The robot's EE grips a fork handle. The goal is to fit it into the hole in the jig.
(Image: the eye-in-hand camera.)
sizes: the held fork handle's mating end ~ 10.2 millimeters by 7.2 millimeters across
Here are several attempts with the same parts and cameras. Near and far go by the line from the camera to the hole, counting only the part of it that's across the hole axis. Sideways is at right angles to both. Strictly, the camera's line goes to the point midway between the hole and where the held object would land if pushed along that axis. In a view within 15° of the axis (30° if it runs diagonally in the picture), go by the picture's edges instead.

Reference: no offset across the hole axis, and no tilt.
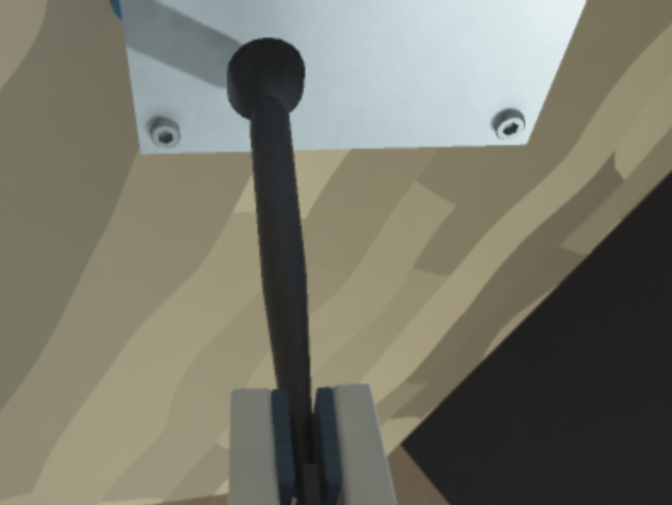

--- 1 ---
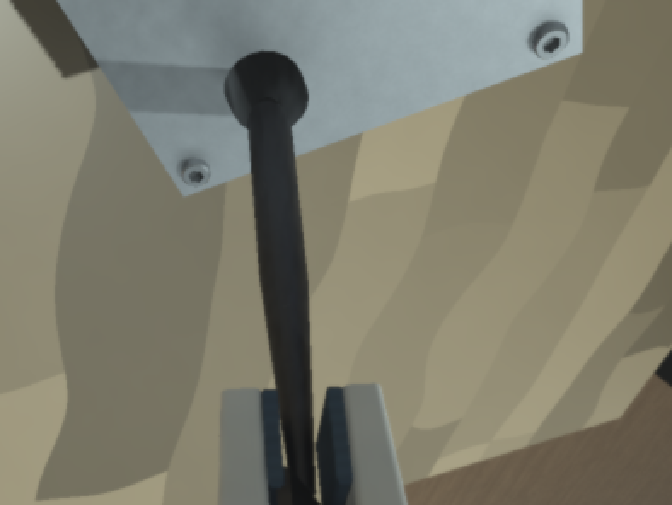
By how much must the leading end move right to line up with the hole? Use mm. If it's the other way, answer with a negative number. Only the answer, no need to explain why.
0.0
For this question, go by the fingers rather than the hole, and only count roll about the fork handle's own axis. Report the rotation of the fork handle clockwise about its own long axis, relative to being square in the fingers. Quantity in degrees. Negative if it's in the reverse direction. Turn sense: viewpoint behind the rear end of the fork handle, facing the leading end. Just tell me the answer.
-23
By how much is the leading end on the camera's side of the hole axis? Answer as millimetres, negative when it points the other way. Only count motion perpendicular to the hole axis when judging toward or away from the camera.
-0.1

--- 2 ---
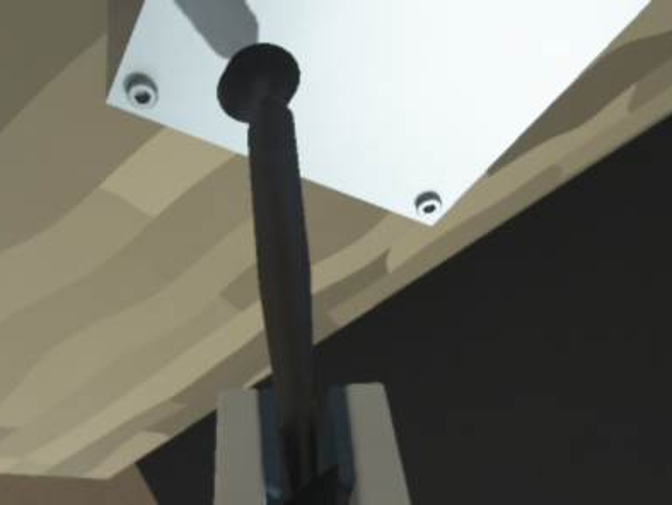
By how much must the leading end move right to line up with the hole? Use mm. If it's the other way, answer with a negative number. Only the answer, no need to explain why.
-1.5
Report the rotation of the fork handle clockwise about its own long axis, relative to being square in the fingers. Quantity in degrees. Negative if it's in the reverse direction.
26
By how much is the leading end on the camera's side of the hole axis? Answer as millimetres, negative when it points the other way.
2.1

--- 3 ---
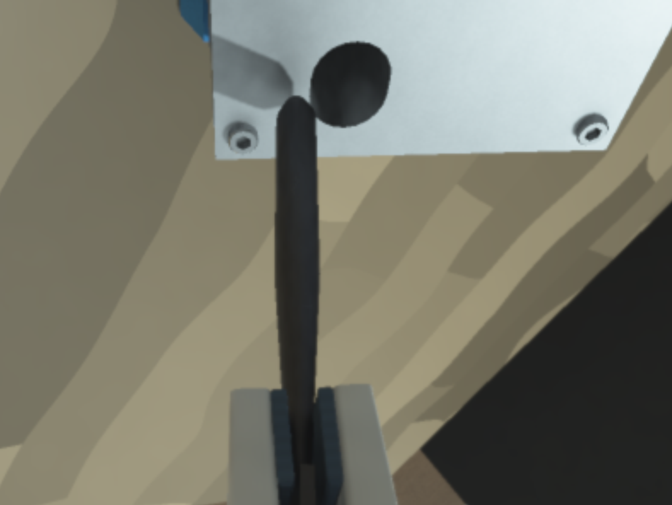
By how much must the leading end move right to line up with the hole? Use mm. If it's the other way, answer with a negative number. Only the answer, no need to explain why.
10.4
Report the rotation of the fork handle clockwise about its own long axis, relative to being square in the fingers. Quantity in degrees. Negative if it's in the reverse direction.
2

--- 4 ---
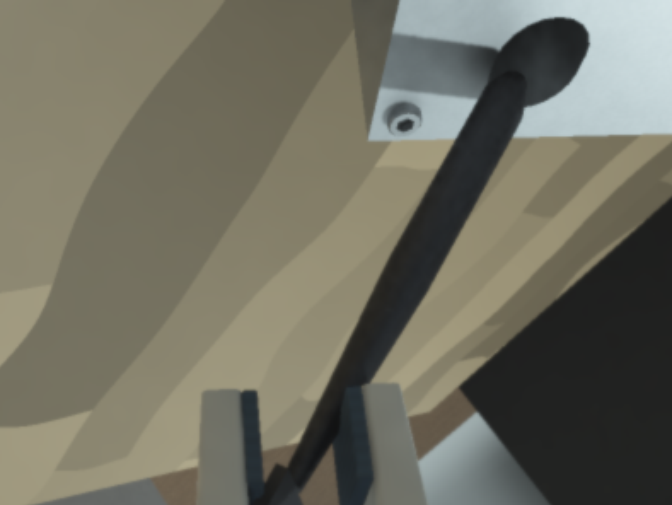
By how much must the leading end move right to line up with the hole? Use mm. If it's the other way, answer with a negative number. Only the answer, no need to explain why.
4.1
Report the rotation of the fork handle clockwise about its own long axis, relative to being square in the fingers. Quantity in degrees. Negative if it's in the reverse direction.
-14
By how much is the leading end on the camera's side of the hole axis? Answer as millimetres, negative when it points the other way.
-0.9

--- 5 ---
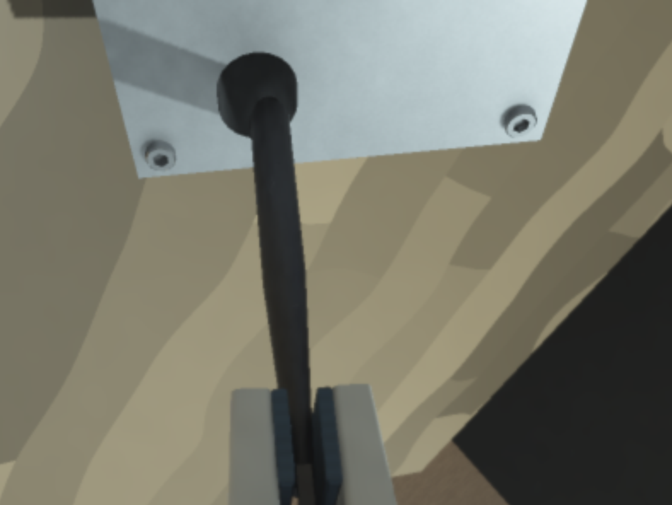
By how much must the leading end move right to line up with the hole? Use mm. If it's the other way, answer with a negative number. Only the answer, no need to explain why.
-1.8
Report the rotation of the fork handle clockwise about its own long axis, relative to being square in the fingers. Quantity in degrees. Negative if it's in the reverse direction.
-5
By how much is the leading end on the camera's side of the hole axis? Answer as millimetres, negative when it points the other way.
-2.1
